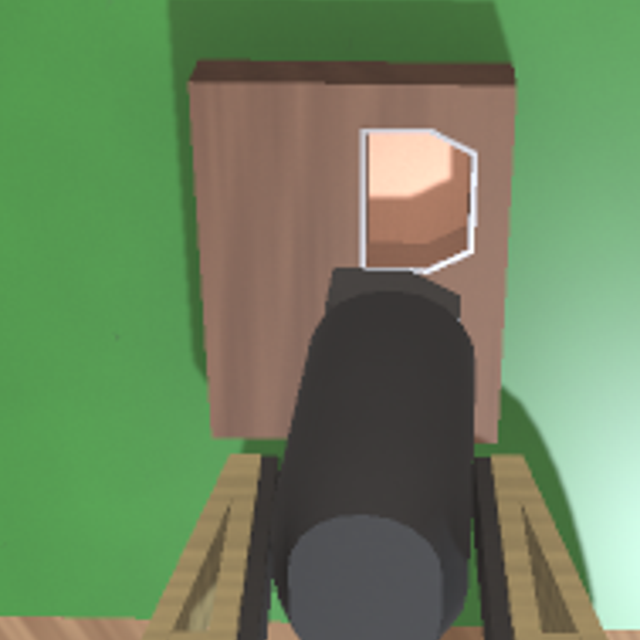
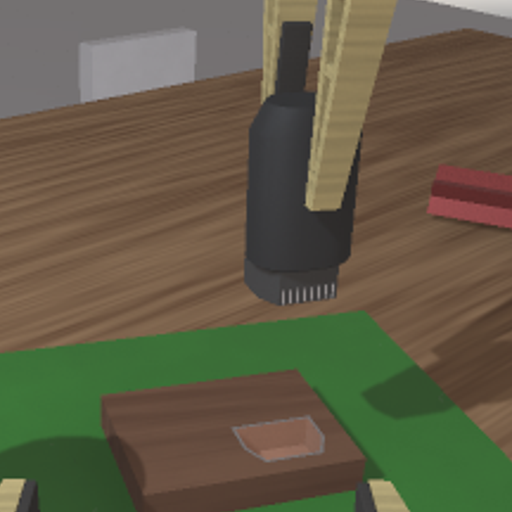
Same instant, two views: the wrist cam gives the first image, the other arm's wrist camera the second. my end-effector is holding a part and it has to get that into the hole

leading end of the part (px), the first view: (396, 346)
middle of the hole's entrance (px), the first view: (418, 202)
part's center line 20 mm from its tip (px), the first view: (384, 441)
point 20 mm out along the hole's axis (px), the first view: (417, 263)
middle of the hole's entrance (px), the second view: (282, 439)
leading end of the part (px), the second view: (295, 290)
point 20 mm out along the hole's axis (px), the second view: (289, 374)
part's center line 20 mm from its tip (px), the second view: (300, 210)
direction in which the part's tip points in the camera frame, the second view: [-0.01, 0.85, 0.52]
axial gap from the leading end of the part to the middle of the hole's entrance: 42 mm
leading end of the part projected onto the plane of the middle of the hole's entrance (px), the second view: (278, 434)
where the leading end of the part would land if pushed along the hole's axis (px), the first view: (401, 202)
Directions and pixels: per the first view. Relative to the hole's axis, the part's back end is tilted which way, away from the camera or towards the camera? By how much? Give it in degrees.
1 deg away
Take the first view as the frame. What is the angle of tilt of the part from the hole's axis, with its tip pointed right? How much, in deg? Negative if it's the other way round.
3
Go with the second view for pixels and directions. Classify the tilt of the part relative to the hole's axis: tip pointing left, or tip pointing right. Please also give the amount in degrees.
2 deg right
